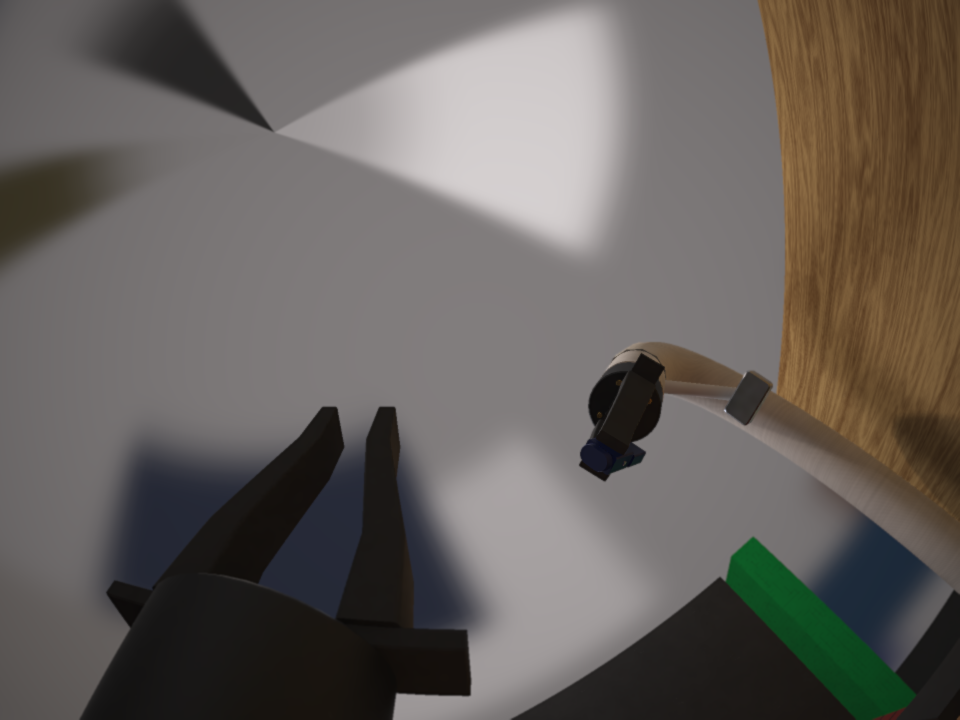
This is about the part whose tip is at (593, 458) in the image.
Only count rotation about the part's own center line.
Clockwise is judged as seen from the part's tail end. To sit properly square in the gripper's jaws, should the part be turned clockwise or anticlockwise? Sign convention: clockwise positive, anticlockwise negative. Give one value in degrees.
-5.7
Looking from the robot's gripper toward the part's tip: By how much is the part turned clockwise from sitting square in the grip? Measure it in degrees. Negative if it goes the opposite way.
5.7
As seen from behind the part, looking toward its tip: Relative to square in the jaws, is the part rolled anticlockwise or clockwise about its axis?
clockwise
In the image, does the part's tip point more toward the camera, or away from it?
toward
